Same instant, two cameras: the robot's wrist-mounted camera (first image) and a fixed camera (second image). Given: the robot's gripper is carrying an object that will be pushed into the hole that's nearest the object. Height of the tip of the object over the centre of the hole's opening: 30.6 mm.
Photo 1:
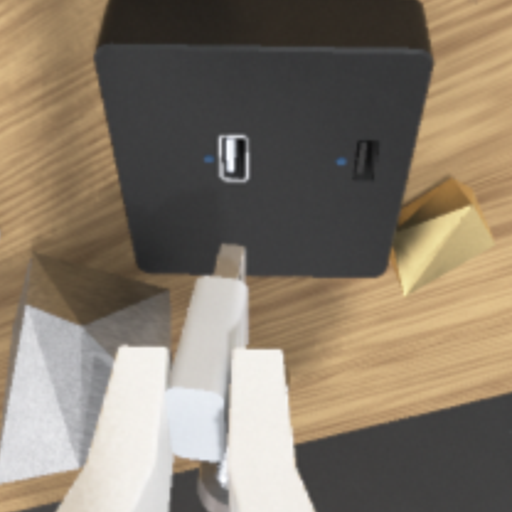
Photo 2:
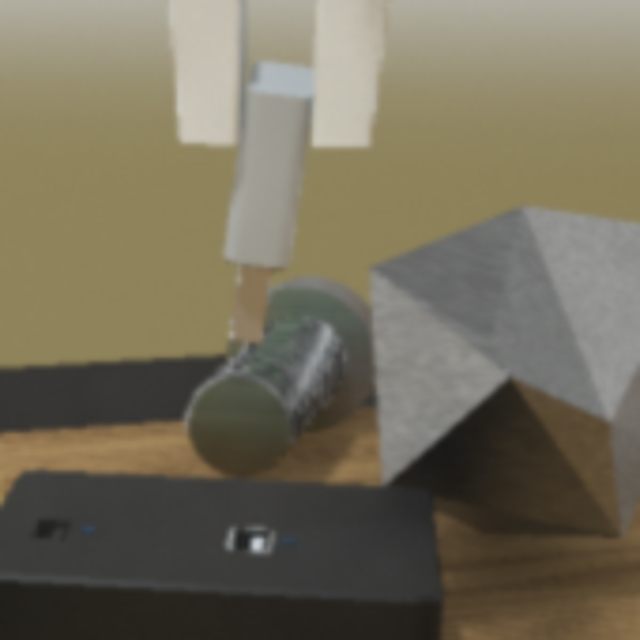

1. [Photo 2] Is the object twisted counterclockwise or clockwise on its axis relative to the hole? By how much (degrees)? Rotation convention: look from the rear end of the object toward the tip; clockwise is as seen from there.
0.0 deg
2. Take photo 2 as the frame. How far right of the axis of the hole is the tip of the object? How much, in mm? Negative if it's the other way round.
-1
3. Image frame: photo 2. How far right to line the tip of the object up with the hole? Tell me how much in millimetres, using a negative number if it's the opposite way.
1
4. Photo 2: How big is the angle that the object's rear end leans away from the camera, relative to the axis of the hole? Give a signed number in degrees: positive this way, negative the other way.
-10.2
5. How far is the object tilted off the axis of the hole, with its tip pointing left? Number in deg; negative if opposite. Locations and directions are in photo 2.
6.0
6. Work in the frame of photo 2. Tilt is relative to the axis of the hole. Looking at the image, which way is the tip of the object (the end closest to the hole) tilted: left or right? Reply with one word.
left
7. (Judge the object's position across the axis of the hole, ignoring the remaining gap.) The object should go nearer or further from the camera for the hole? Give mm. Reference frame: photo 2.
Further, 1 mm.
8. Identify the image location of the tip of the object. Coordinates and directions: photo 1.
[233, 267]
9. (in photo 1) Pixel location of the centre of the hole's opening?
[233, 158]
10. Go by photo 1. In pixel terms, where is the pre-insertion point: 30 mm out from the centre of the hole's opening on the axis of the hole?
[227, 269]
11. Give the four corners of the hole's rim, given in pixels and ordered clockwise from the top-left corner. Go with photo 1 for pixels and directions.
[220, 136], [245, 137], [246, 179], [222, 178]
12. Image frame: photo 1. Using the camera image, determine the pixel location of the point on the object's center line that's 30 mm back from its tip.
[204, 392]
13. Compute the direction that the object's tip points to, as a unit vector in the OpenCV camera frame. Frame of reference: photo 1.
[0.13, -0.67, 0.73]
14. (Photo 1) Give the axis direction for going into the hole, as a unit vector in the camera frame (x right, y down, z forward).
[0.02, -0.80, 0.61]
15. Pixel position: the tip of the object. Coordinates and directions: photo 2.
[247, 330]
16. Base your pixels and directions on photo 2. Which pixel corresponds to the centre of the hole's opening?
[250, 539]
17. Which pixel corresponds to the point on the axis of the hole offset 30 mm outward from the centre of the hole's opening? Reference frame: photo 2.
[256, 333]
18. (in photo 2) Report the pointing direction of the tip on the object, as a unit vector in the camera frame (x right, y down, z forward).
[-0.08, 0.95, 0.31]
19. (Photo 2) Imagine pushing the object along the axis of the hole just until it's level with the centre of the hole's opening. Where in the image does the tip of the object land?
[241, 541]
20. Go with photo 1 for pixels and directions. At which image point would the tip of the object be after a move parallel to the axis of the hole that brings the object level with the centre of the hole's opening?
[239, 154]
